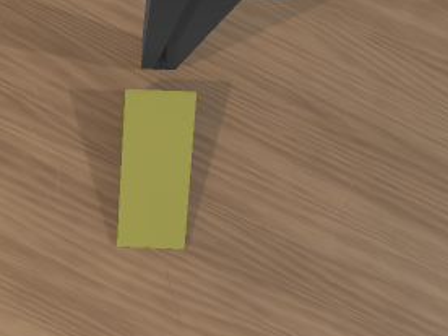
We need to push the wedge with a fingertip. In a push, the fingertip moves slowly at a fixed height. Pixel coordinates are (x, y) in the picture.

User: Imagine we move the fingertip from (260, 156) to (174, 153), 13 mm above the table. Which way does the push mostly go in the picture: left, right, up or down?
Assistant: left

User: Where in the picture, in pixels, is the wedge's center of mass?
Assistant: (154, 152)

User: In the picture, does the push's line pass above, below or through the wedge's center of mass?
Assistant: Through it

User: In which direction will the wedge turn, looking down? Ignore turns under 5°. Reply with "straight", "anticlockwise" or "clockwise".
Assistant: straight
